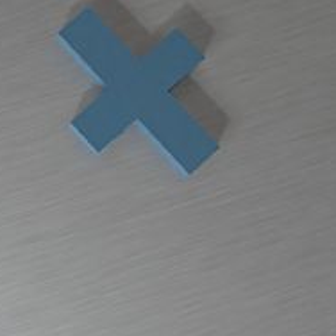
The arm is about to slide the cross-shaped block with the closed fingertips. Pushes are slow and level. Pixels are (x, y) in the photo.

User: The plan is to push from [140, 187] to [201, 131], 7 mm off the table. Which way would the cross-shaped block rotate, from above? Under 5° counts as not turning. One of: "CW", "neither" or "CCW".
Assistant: CCW
